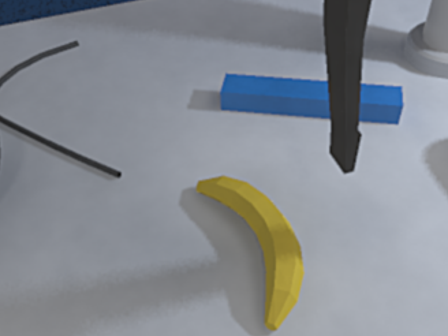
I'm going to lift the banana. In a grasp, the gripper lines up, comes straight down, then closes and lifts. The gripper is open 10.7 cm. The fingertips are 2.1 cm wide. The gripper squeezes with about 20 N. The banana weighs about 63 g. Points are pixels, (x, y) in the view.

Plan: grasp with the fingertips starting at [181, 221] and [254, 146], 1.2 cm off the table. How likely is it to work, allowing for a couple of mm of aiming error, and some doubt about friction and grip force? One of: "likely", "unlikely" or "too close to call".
too close to call
